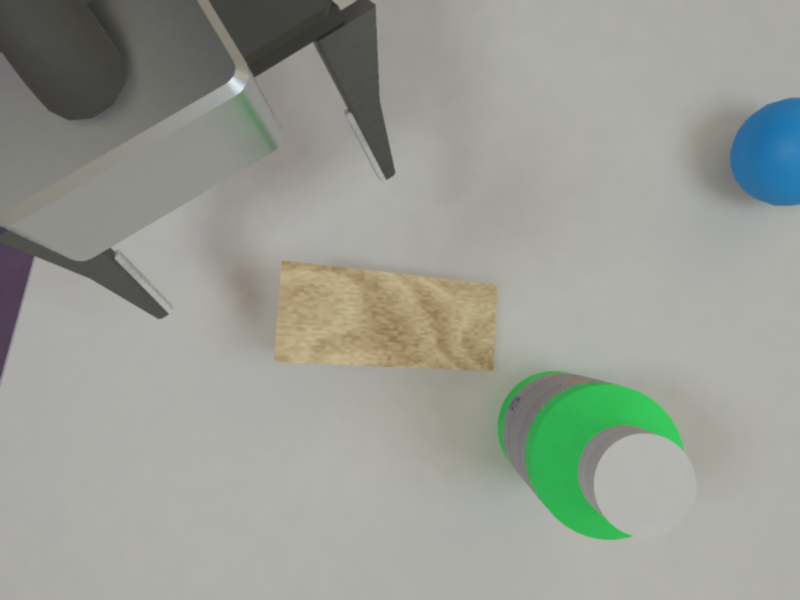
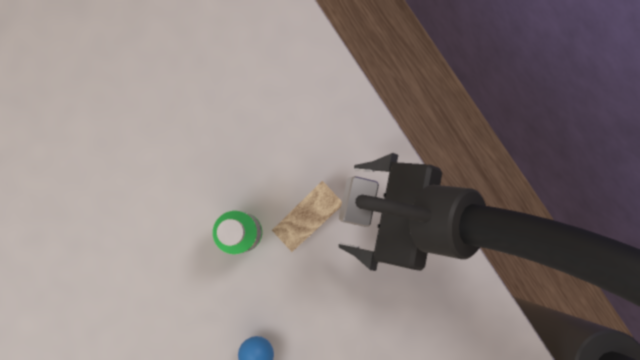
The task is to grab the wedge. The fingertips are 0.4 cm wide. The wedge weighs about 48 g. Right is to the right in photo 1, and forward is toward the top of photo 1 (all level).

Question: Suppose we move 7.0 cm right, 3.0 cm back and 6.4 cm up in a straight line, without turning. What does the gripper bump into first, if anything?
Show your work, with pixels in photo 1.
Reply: Path of the gripper's tip: (277, 244) to (501, 327)
Height above the table: 5.4 cm to 11.8 cm
Nothing is in the way.
Answer: Nothing
